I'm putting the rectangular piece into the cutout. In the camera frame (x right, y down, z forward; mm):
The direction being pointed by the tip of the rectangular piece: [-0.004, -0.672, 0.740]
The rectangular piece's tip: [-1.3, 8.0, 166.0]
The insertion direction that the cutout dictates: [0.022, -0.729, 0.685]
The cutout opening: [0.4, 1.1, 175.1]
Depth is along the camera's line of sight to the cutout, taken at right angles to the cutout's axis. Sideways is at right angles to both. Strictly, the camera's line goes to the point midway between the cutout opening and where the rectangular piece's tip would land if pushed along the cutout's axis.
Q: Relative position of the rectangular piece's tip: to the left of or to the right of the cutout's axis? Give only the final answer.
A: Left
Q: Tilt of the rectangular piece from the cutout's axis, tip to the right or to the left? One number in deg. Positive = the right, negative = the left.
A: -1
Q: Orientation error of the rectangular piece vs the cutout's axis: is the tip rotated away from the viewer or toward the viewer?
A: Away
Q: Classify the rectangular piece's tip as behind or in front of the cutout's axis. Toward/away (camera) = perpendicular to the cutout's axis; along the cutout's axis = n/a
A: In front
